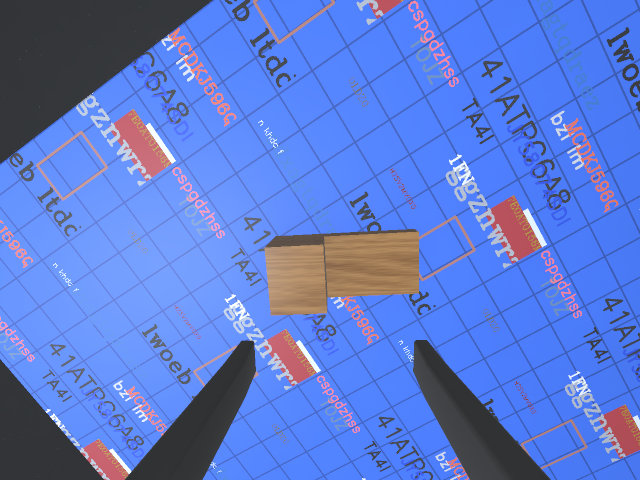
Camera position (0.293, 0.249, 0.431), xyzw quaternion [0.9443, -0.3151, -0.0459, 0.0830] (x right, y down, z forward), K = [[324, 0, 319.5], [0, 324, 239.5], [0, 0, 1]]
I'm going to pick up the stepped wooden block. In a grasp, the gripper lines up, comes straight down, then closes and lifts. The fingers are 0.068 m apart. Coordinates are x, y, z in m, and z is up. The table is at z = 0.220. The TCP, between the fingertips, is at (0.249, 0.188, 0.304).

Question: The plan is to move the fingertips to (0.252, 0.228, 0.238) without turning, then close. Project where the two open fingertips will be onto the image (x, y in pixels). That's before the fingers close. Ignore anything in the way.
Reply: (242, 248) and (353, 247)

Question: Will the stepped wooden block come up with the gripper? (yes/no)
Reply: yes
